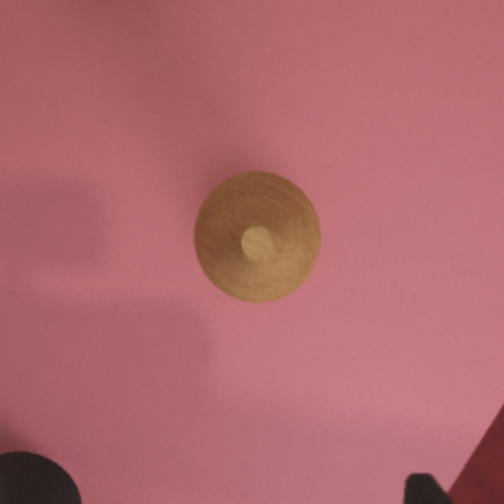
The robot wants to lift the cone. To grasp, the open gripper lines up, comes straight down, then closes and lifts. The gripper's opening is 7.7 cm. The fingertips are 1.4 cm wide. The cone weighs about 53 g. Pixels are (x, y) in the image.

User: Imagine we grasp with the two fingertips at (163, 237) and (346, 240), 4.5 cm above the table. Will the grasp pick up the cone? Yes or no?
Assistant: Yes
